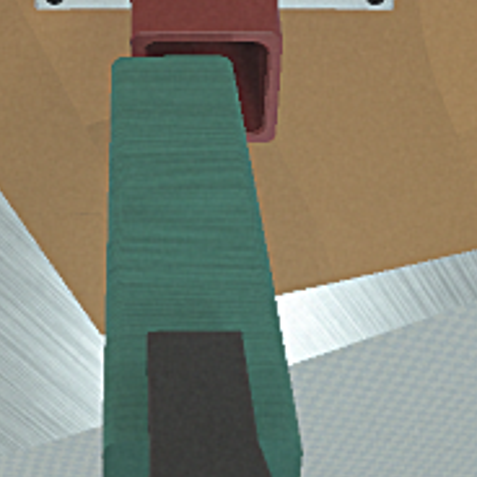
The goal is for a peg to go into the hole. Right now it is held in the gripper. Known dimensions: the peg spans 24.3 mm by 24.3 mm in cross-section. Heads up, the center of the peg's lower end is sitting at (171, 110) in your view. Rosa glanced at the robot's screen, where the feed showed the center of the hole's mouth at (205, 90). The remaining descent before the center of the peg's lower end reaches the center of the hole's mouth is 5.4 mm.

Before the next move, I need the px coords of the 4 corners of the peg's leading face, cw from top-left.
(111, 56), (232, 56), (228, 161), (113, 162)

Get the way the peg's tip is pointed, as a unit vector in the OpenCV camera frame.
[0.00, -0.55, 0.84]

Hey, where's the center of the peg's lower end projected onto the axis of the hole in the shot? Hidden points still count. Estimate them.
(206, 107)

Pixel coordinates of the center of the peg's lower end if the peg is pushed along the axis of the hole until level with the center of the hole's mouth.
(171, 93)

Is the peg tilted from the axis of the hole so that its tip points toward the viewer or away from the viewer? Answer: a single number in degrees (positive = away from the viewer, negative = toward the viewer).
15

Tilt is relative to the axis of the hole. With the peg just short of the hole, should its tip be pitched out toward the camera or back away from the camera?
Out toward the camera

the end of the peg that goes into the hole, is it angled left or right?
left

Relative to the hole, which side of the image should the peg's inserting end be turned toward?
Right

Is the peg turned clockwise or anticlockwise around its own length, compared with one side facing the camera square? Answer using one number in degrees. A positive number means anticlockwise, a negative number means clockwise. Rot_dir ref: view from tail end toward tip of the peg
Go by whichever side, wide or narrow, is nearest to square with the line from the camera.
-4
